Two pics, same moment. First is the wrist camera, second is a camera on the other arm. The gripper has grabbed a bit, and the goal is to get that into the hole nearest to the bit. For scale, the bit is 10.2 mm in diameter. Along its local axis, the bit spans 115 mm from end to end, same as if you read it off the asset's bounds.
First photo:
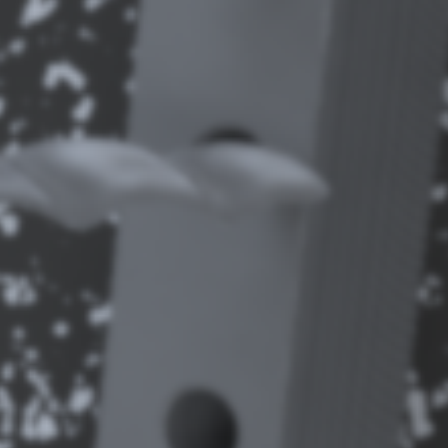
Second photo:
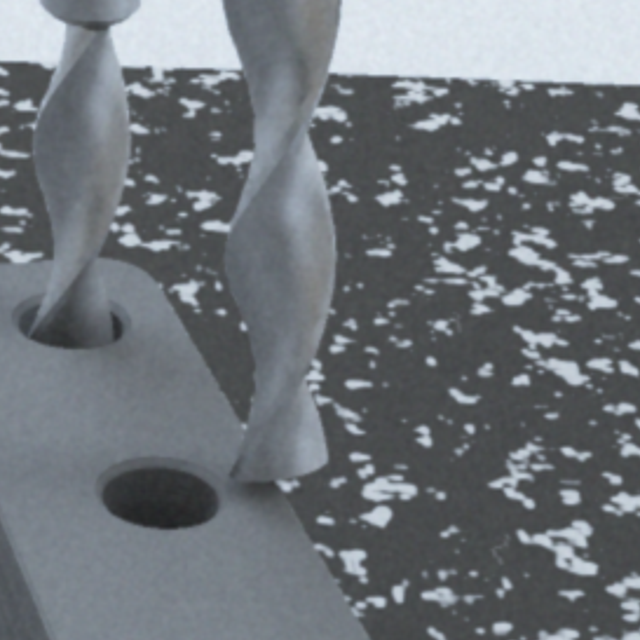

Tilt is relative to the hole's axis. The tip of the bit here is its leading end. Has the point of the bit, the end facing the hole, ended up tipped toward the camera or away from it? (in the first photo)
Toward the camera
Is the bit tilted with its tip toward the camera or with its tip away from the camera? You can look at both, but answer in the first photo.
It's tilted 6.6° with its tip toward the camera.
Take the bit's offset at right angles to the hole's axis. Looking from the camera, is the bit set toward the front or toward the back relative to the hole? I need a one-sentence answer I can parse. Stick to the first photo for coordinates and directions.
It is set toward the front.
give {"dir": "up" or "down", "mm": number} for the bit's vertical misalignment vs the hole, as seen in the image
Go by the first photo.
{"dir": "down", "mm": 1.1}
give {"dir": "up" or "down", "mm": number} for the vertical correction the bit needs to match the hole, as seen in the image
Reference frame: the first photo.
{"dir": "up", "mm": 1.1}
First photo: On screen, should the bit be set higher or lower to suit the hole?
higher
